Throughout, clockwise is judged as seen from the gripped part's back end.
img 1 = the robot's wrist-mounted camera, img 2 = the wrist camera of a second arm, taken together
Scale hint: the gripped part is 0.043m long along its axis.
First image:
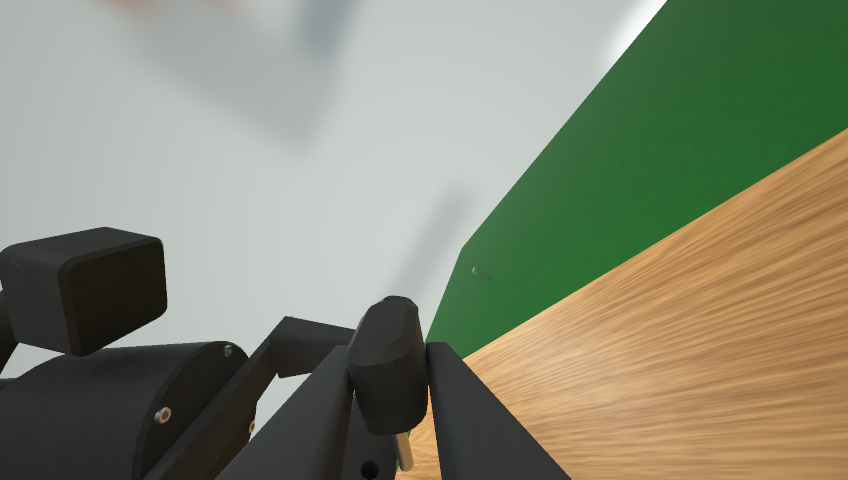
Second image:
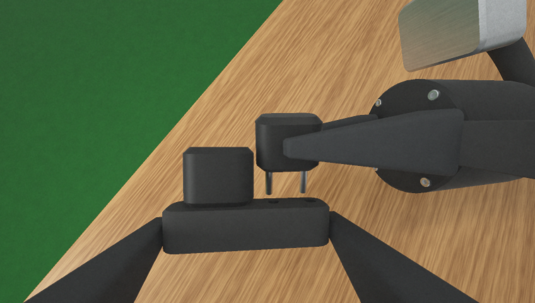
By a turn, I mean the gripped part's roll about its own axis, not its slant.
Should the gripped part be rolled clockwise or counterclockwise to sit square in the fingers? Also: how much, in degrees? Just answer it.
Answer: Counterclockwise, 7.6 deg

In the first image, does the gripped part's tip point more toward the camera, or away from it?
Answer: Away

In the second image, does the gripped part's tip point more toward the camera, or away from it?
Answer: Away
